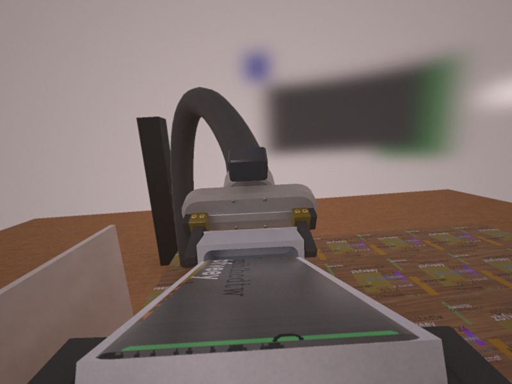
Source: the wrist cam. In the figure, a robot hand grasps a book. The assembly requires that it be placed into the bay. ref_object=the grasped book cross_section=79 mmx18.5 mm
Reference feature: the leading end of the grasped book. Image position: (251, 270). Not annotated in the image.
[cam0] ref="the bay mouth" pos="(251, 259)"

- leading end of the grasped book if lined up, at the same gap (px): (251, 266)
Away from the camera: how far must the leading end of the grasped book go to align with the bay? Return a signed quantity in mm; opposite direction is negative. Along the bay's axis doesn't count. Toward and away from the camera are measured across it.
-2.8
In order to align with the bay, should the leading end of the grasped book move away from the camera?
no
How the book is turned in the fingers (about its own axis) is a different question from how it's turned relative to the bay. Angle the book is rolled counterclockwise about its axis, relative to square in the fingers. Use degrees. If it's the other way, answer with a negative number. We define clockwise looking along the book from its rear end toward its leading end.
0.4
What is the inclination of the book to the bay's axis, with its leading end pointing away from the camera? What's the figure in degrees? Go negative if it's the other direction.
14.7
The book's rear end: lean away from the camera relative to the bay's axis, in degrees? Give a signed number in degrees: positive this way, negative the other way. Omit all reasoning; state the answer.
-14.7
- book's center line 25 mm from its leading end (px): (252, 277)
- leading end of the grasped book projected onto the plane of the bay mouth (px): (251, 262)
